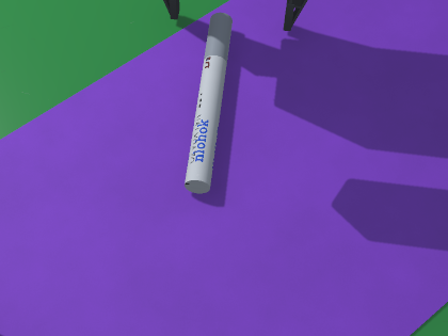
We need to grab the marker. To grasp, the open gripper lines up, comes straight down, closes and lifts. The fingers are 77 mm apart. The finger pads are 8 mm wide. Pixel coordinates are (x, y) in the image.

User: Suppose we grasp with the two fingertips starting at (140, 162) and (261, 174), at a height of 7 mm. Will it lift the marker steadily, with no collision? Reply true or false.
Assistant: true
